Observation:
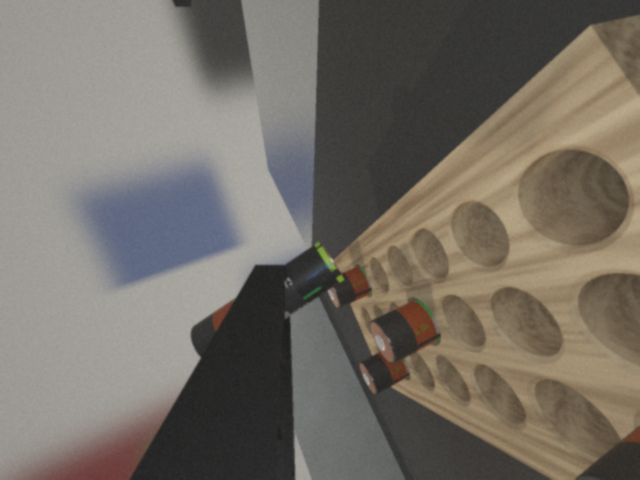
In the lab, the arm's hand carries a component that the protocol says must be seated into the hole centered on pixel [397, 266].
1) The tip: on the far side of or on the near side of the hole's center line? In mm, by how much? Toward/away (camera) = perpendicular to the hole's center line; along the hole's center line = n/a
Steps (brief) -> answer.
Tip at (332, 259), hole at (397, 266)
Gap along the axis ≈ 30.9 mm
Pushed straight in, it lands at (389, 237)
Its miss has a component of 4.4 px to the near side
Scale that way ≈ 0.93 px/mm
Offset = 4.4 / 0.93 = 4.7 mm
Answer: Near side, 4.7 mm

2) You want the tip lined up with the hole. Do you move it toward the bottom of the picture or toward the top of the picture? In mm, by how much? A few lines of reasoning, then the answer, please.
Tip at (332, 259), hole at (397, 266)
Gap along the axis ≈ 30.9 mm
Pushed straight in, it lands at (389, 237)
Its miss has a component of 30.3 px toward the top of the picture
Scale that way ≈ 2.04 px/mm
Offset = 30.3 / 2.04 = 14.9 mm
Answer: Down, 14.9 mm

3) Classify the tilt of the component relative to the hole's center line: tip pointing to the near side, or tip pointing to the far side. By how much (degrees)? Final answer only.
Near side, 17°

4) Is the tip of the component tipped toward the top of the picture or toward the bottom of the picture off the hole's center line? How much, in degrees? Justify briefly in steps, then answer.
Tip at (332, 259)
50 mm back along its center line: (242, 320)
If it were straight, that would be at (224, 302)
The difference has a component of 22.5 px toward the bottom of the picture
At about 2.3 px/mm, that's 22.5 / 2.3 = 9.8 mm
Its rear end leans asin(9.8 / 50) = 11° that way, so its tip points toward the top of the picture
Answer: Up, 11°
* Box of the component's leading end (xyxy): [319, 240, 345, 278]
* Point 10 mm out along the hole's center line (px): (380, 274)
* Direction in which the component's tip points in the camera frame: [0.83, -0.56, -0.01]
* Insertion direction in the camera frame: [0.90, -0.34, 0.27]
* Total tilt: 20°
